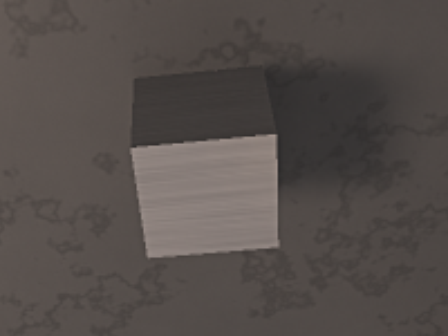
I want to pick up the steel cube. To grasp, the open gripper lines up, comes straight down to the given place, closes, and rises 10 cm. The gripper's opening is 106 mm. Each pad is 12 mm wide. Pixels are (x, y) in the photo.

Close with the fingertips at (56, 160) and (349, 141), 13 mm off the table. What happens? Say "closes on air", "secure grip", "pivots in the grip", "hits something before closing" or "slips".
secure grip
